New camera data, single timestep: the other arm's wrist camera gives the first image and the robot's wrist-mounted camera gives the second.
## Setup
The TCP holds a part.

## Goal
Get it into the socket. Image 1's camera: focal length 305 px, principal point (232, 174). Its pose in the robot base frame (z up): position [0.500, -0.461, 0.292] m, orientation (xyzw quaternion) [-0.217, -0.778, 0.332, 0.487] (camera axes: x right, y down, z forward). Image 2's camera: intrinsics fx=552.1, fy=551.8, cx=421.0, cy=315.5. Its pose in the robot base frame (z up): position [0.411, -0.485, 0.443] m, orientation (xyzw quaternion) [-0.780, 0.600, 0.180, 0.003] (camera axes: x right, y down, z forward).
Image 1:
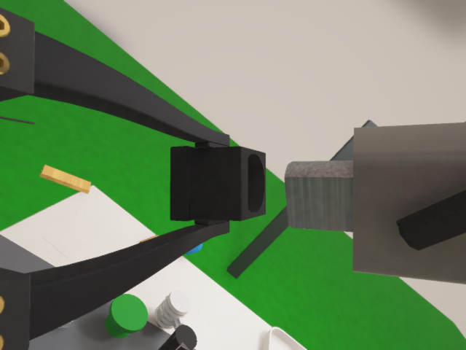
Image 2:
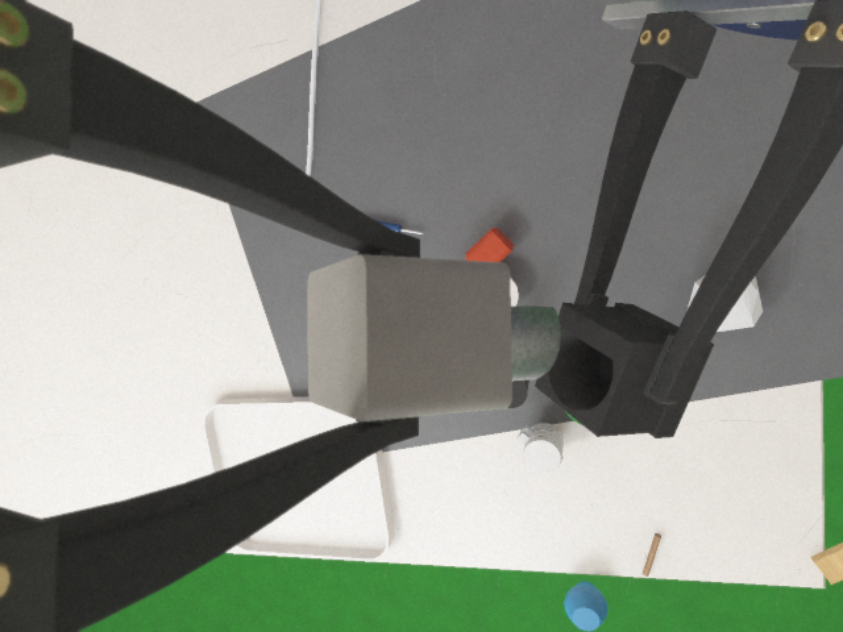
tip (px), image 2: (531, 334)
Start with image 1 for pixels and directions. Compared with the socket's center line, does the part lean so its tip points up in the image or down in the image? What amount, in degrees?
up, 0.8°
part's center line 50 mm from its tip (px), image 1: (413, 197)
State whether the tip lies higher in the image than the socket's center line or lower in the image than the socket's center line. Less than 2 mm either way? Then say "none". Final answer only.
lower
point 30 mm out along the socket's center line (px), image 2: (511, 365)
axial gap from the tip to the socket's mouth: 21 mm
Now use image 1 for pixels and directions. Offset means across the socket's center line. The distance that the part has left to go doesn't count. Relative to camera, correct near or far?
Far
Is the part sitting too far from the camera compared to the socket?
No
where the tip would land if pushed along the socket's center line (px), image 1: (247, 193)
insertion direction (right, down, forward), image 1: [-0.90, 0.01, 0.43]
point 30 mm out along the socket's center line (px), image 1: (312, 183)
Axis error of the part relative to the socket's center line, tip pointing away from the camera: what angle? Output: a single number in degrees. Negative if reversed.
-3.7
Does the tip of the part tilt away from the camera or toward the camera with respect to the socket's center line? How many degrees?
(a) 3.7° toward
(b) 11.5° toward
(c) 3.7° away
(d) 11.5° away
a
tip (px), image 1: (289, 194)
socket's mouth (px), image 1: (254, 183)
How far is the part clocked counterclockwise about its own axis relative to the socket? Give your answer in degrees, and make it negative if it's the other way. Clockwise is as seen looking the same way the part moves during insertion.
24.3
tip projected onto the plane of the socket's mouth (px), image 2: (577, 336)
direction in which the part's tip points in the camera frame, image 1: [-0.93, -0.01, 0.37]
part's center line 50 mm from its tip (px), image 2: (397, 336)
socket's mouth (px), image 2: (578, 366)
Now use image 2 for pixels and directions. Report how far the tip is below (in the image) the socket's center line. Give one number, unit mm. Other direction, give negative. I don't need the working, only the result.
-11
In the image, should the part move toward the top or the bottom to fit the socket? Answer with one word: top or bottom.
bottom
